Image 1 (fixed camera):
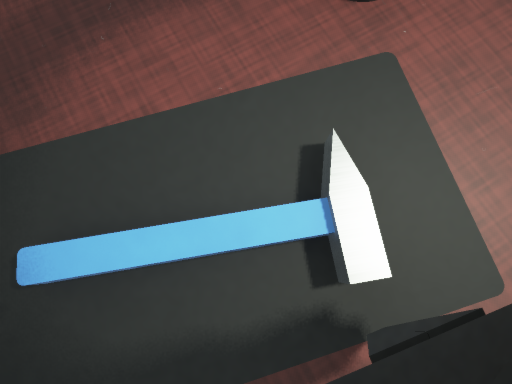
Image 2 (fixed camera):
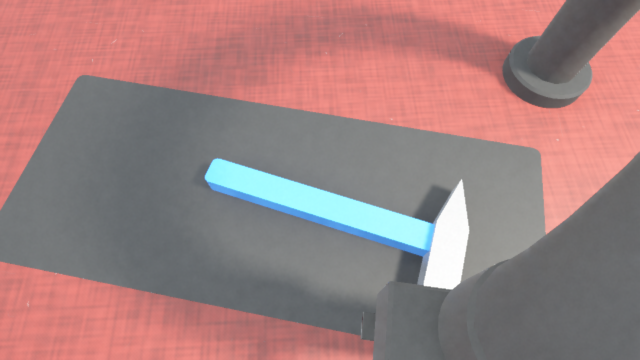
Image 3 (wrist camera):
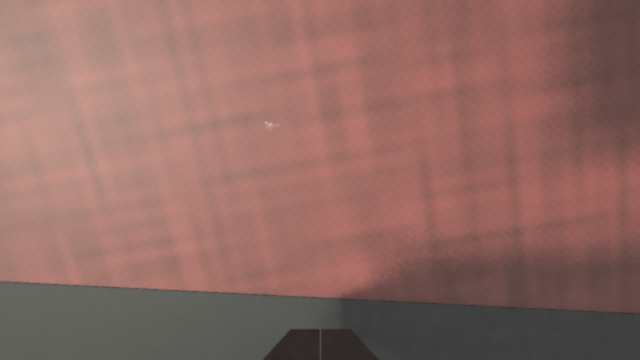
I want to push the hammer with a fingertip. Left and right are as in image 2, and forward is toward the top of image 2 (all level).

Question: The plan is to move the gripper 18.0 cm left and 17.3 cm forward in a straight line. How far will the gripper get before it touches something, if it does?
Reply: About 15.1 cm
